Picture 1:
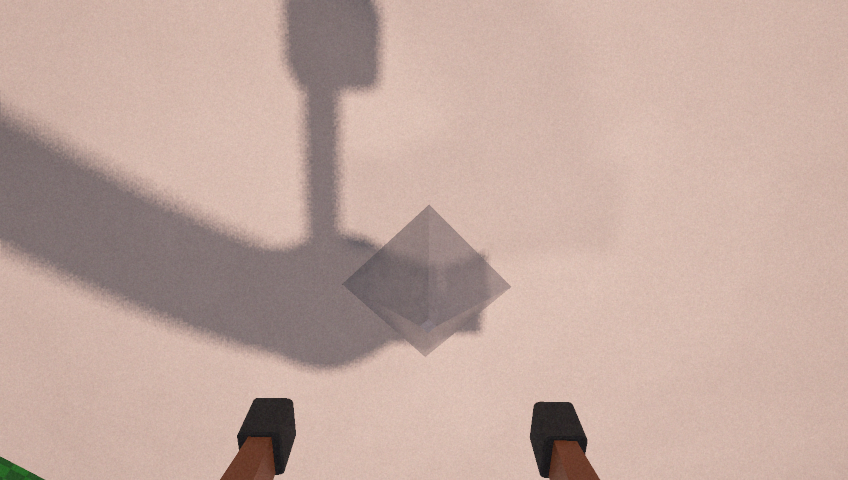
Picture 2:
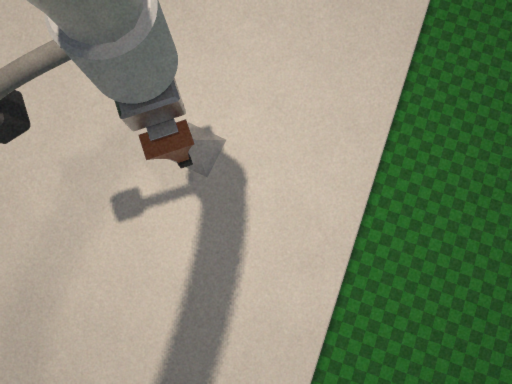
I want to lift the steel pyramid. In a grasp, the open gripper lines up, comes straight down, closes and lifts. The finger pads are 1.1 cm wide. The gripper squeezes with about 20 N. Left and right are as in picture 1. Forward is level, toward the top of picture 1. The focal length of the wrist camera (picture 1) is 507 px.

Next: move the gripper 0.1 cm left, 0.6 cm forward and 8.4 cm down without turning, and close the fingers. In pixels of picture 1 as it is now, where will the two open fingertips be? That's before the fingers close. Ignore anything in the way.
[336, 271] and [490, 273]

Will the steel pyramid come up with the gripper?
No

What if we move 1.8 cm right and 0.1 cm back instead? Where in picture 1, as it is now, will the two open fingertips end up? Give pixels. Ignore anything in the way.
[359, 421] and [593, 424]
